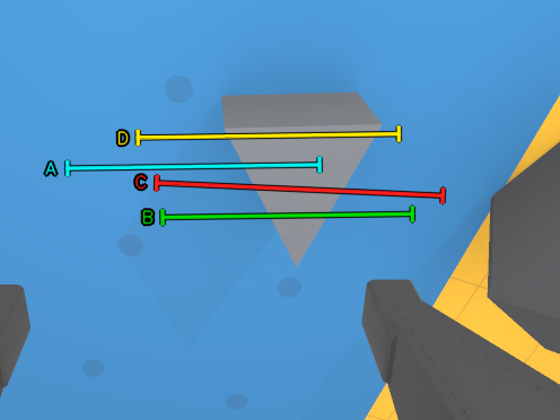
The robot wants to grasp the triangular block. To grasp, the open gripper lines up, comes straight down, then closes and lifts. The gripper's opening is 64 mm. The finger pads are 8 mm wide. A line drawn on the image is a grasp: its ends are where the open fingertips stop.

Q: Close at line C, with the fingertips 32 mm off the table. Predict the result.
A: A finger catches its edge, and pushes it aside.
